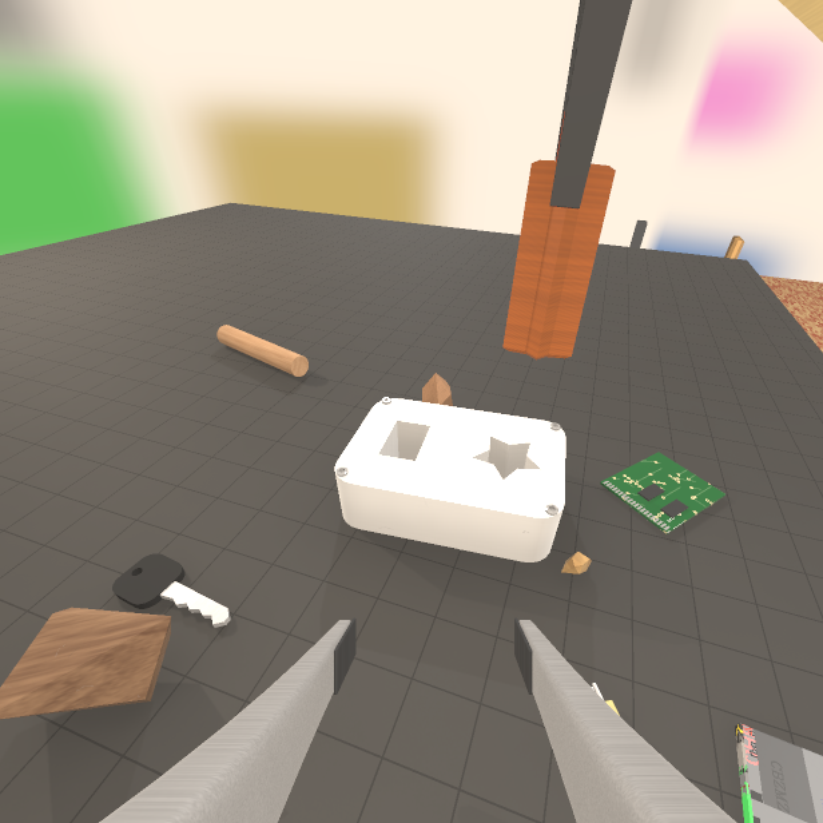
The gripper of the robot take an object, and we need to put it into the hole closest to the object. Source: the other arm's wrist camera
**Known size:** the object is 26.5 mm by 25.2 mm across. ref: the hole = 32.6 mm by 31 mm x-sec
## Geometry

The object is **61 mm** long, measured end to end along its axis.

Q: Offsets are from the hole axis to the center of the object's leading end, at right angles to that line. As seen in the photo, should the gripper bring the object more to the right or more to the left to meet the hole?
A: It should bring it more to the left.

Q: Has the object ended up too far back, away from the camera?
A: Yes

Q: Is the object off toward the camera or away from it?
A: away

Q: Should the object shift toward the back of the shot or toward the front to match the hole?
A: Toward the front

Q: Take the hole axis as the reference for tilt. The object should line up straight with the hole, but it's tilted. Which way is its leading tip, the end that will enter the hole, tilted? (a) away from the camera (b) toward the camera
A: b

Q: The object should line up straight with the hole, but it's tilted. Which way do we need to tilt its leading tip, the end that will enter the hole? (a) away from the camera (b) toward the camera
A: a

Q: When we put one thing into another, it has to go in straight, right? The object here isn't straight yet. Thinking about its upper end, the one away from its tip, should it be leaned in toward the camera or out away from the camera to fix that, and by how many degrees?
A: In toward the camera, 11 degrees.
